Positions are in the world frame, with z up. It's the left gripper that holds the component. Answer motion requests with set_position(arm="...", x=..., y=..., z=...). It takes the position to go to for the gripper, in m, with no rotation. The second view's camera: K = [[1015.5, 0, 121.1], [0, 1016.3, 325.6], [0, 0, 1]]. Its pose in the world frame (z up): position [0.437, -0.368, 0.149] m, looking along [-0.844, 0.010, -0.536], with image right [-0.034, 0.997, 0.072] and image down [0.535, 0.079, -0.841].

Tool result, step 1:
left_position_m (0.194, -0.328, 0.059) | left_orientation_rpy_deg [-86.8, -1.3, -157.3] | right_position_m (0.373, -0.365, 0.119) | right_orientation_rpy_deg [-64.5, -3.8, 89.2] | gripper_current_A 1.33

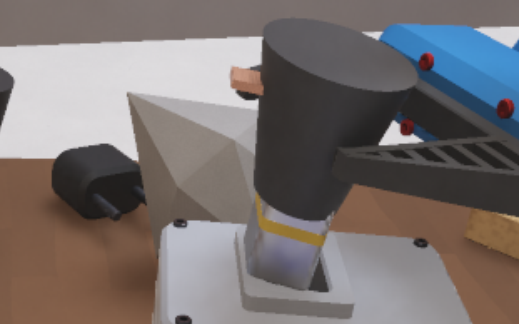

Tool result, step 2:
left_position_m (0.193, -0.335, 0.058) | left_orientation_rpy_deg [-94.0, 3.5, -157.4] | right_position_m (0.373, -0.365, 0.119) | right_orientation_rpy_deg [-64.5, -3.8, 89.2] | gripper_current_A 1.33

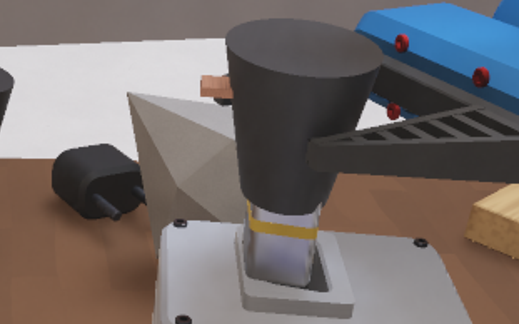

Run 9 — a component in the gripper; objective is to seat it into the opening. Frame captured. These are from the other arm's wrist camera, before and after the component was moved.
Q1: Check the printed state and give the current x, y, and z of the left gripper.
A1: (0.193, -0.335, 0.058)
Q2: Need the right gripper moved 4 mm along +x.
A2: set_position(arm="right", x=0.377, y=-0.365, z=0.119)
